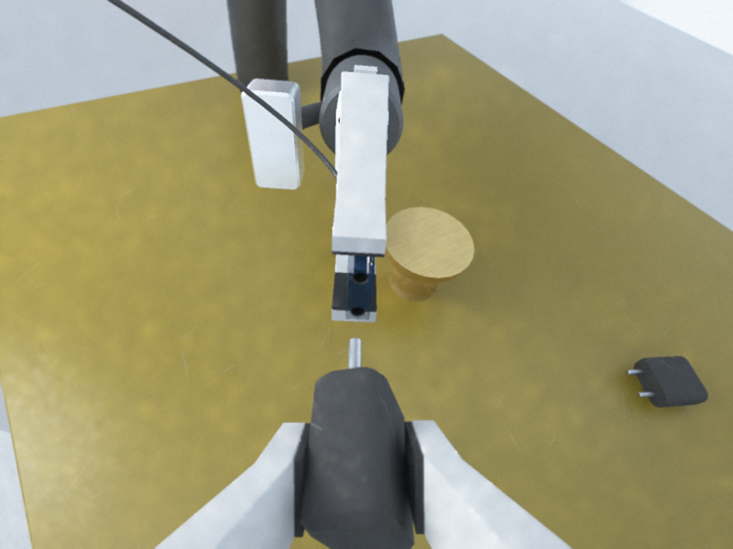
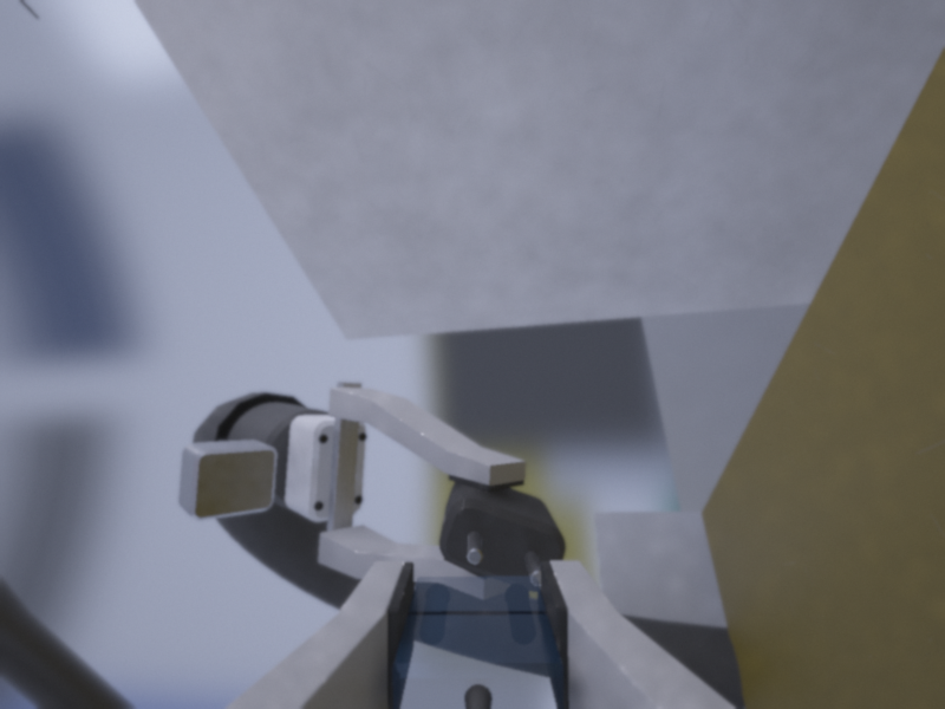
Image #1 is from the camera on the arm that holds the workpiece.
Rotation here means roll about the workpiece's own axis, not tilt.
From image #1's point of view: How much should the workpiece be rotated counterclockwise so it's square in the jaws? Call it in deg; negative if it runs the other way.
-16

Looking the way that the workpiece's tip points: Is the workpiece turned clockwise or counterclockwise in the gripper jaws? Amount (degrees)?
16° counterclockwise
